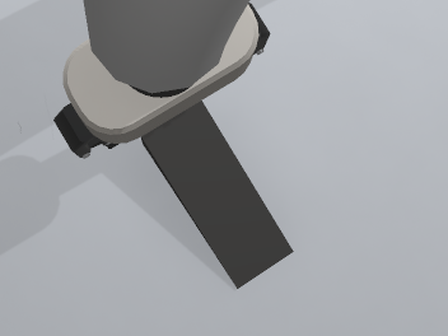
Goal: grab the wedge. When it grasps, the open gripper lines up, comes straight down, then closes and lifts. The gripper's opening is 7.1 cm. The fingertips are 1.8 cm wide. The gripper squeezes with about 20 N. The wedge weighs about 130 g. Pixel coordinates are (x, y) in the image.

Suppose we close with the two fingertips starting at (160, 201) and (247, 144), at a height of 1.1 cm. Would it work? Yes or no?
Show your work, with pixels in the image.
Way in: clear.
The fingers overlap it by 2.6 cm from their tips.
Width at the pads: 4.5 cm
Once gripped, the pads press on it head-on.
Weight: about 130 g
Center of mass: (203, 174), 0.2 cm horizontally from the middle of where it's gripped
The pads can hold that.
Answer: Yes
